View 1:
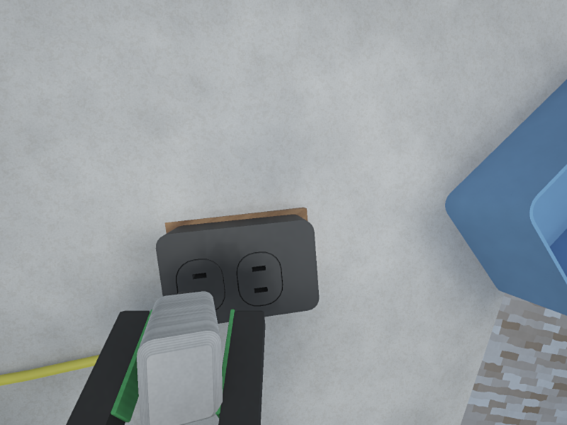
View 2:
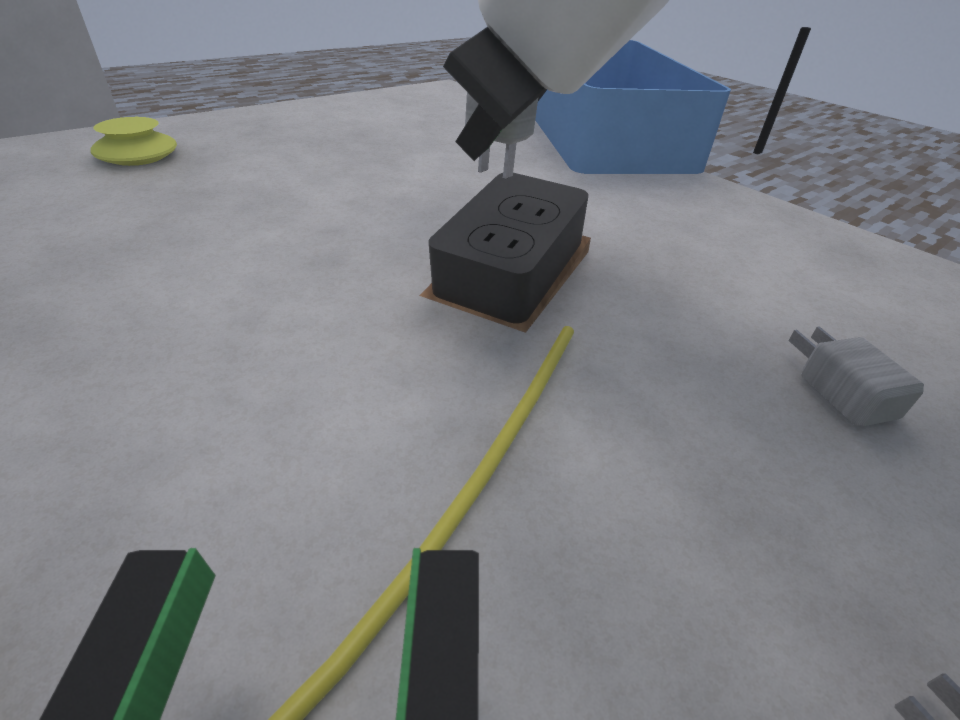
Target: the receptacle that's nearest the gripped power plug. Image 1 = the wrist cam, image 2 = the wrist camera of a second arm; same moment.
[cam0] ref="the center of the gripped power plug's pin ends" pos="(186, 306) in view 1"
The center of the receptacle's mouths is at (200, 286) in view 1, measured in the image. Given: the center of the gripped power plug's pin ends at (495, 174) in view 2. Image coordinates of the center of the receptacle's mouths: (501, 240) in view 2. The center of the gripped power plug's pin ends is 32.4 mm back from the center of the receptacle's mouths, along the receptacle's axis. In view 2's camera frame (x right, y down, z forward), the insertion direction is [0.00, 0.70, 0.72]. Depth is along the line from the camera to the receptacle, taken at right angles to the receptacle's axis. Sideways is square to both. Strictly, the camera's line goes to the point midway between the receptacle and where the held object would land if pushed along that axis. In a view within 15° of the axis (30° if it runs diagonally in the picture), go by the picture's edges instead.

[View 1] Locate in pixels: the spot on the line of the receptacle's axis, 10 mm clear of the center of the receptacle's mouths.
(197, 294)
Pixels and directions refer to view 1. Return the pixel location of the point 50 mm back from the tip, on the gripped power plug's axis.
(181, 386)
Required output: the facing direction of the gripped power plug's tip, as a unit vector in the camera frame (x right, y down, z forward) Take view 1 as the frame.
[-0.32, -0.08, 0.95]
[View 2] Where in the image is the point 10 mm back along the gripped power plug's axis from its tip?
(497, 150)
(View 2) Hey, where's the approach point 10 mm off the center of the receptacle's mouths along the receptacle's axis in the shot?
(501, 222)
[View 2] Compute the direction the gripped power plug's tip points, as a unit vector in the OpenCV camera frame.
[-0.08, 0.81, 0.58]
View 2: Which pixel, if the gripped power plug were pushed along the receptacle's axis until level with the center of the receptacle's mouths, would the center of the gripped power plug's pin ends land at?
(493, 238)
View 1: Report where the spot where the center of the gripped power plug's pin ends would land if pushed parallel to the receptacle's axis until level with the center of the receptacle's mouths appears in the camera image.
(200, 280)
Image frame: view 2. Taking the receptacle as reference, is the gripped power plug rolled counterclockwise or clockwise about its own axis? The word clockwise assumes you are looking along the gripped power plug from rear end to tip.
Clockwise
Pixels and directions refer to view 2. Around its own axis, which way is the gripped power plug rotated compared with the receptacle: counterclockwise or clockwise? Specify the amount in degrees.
Clockwise, 5 degrees
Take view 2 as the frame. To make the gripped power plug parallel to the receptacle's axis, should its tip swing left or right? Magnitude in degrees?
Right, 4 degrees
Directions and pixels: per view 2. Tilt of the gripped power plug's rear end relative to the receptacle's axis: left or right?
Right
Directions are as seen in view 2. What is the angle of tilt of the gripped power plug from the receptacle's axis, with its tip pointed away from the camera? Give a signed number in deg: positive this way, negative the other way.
-11
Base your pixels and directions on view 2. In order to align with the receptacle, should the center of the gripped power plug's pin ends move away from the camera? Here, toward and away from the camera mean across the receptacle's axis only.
No
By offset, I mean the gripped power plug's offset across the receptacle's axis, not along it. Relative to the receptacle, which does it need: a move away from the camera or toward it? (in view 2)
toward
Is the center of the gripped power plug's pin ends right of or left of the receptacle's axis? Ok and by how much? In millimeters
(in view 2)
Left, 3.6 mm
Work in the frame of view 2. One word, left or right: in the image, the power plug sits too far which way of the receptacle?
left
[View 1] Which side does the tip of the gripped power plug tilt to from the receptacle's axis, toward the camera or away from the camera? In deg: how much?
Away, 7 degrees
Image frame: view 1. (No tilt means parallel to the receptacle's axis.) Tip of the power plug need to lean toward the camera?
Yes
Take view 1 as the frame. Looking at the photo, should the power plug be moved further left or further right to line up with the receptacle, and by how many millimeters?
Further right, 2.0 mm
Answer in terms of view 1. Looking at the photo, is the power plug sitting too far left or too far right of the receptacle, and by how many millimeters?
Too far left, 2.0 mm
